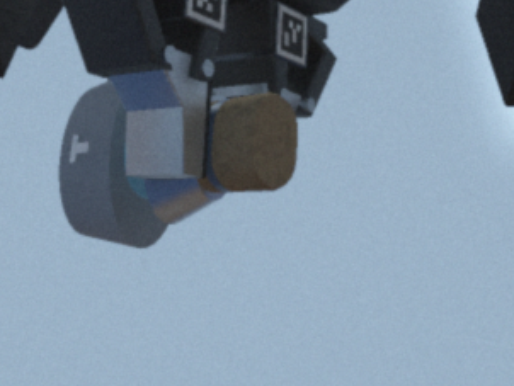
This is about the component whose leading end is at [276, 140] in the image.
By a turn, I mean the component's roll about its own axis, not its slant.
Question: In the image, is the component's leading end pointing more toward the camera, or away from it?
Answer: Toward
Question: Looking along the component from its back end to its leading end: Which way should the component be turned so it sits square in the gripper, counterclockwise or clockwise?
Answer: Clockwise
